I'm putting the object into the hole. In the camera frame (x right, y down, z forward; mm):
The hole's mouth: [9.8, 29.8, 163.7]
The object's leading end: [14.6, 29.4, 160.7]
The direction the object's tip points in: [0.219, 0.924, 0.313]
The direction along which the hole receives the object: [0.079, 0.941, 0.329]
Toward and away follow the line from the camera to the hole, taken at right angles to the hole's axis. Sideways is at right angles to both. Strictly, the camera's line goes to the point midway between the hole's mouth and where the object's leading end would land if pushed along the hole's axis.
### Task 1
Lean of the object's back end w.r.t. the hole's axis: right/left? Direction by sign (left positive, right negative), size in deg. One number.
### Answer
+8
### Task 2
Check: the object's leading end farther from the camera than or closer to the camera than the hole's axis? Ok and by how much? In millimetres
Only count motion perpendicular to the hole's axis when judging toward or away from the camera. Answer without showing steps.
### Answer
closer, 2.5 mm
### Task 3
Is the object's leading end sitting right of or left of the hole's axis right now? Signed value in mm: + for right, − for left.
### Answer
+5.1
